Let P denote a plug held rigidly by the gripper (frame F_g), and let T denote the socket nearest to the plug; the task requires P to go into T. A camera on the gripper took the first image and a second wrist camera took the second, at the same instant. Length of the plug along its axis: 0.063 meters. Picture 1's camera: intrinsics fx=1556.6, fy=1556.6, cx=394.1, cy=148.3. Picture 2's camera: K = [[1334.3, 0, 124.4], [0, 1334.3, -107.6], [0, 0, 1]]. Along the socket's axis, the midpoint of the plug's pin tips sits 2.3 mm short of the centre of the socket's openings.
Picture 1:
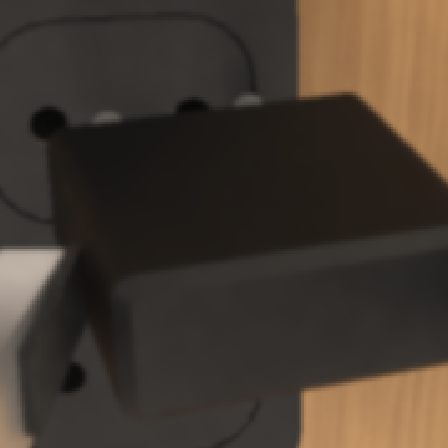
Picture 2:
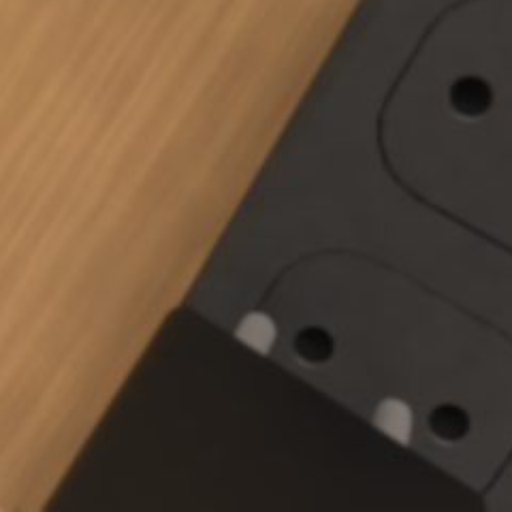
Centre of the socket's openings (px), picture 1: [122, 120]
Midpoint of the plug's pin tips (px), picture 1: [178, 117]
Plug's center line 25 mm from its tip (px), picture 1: [224, 186]
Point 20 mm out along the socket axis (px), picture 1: [132, 176]
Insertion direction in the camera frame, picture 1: [-0.22, -0.36, 0.91]
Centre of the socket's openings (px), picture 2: [381, 385]
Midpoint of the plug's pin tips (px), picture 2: [325, 370]
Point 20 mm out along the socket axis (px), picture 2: [379, 484]
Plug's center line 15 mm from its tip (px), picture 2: [304, 432]
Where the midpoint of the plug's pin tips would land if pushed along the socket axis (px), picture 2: [326, 360]
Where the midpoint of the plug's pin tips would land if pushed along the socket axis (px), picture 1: [176, 111]
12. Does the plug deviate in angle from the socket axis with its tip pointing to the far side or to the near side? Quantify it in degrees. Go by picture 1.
1° to the near side
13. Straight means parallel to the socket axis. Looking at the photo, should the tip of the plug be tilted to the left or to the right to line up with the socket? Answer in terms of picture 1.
To the right.
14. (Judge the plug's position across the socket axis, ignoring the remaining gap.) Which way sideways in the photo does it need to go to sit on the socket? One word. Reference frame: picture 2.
right
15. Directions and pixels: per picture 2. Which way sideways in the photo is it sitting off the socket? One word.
left
